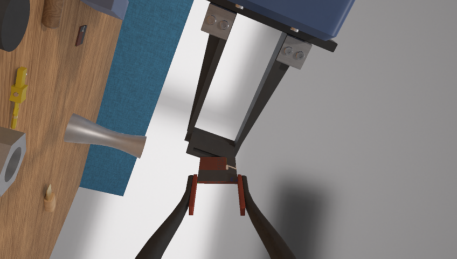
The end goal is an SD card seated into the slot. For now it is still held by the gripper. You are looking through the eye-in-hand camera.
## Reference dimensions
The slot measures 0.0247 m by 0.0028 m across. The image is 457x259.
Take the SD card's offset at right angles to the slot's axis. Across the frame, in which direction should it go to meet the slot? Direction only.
left
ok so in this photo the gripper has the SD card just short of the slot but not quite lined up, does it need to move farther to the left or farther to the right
farther to the left
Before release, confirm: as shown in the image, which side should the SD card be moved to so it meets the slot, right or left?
Left
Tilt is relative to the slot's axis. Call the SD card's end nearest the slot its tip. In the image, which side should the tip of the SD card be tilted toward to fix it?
Right
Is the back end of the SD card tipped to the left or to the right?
right
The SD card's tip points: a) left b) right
a
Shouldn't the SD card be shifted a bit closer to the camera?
No
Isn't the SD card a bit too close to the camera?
Yes
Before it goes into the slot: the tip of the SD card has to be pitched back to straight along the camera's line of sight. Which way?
Toward the lens
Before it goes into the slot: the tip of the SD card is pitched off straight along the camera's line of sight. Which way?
Away from the lens
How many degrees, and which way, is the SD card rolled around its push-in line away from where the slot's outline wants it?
20° counterclockwise.
